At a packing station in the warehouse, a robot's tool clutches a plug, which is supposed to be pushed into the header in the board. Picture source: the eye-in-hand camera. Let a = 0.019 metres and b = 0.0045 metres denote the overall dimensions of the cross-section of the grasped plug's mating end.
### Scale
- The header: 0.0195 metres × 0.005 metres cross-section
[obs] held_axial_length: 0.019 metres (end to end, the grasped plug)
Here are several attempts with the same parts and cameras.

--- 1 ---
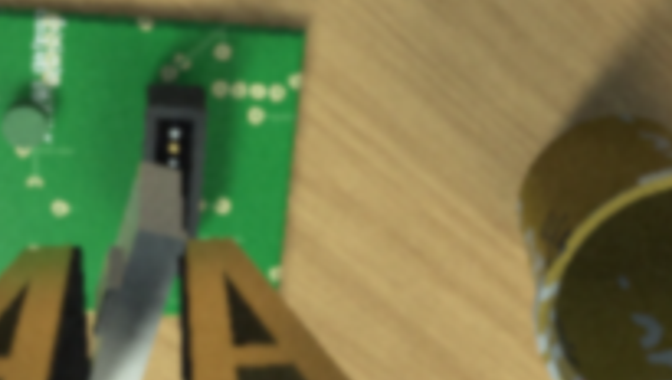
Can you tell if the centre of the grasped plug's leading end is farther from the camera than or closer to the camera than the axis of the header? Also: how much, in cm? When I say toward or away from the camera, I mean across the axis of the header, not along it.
closer, 0.22 cm
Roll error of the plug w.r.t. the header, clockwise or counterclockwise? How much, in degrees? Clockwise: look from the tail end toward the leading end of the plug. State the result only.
clockwise, 13 deg
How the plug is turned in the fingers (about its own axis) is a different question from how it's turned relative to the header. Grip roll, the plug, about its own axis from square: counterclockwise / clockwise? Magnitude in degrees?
clockwise, 19 deg
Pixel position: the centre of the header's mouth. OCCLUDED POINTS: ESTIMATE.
(171, 189)

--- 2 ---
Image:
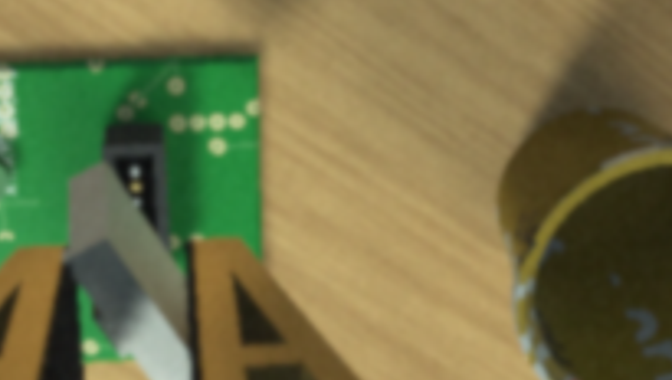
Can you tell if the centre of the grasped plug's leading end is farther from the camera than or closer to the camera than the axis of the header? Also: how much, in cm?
closer, 0.61 cm
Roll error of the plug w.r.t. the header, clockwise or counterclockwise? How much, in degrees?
counterclockwise, 28 deg
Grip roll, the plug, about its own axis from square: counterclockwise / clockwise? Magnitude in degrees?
counterclockwise, 28 deg
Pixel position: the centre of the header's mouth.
(137, 228)

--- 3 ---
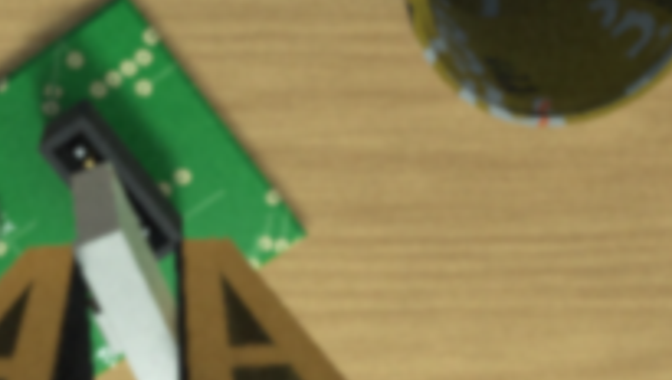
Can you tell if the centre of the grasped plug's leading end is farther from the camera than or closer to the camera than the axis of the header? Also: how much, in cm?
closer, 0.47 cm
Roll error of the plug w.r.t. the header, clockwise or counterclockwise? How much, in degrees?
clockwise, 15 deg
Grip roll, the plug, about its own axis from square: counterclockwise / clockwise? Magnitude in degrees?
counterclockwise, 19 deg
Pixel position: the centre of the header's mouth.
(112, 197)

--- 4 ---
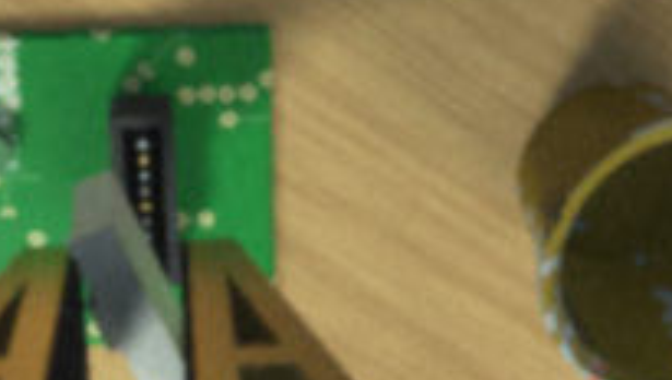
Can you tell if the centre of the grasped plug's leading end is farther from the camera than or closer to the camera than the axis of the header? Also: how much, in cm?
farther, 0.13 cm
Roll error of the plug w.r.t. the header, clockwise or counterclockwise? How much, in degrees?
counterclockwise, 21 deg
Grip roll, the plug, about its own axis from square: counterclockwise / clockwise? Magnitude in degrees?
counterclockwise, 21 deg
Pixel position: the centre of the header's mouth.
(145, 203)

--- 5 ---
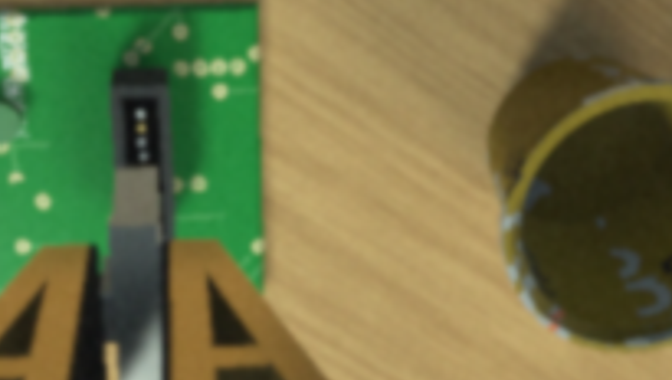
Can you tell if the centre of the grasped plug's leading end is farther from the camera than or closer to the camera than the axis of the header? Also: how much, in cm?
0.00 cm
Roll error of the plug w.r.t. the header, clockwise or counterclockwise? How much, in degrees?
0 deg
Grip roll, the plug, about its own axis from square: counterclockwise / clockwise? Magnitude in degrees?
0 deg
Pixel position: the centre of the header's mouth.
(143, 167)

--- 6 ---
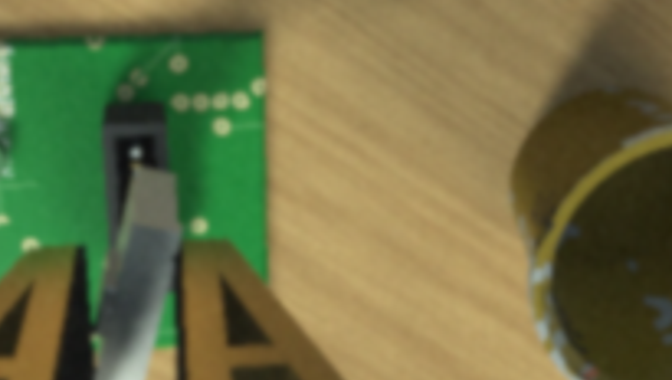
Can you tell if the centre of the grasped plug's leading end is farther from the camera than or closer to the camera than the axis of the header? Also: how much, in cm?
0.00 cm
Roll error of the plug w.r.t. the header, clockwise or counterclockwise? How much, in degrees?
clockwise, 16 deg
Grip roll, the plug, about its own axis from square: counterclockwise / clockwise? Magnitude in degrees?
clockwise, 16 deg
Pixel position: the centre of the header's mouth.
(138, 211)

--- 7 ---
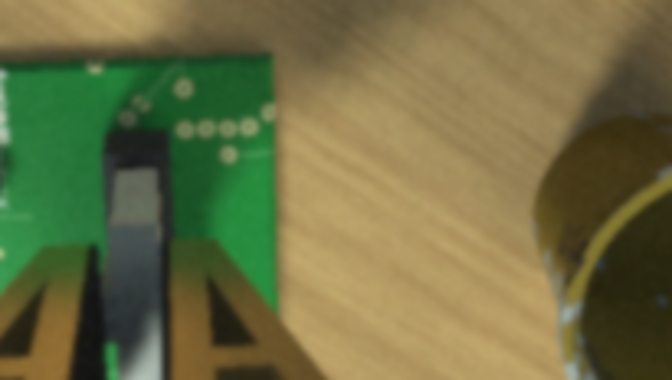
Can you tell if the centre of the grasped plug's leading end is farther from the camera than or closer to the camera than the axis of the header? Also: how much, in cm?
farther, 0.02 cm
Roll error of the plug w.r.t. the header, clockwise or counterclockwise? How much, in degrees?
0 deg
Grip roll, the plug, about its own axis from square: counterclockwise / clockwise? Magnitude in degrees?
0 deg
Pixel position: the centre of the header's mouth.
(141, 245)

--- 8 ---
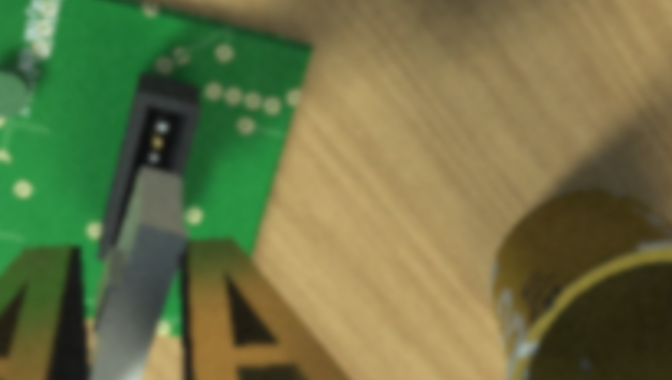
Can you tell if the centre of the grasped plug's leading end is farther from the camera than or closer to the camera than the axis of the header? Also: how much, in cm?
farther, 0.36 cm
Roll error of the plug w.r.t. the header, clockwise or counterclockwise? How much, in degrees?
clockwise, 3 deg
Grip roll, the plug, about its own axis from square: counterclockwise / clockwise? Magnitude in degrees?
clockwise, 19 deg
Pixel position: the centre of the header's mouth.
(148, 185)
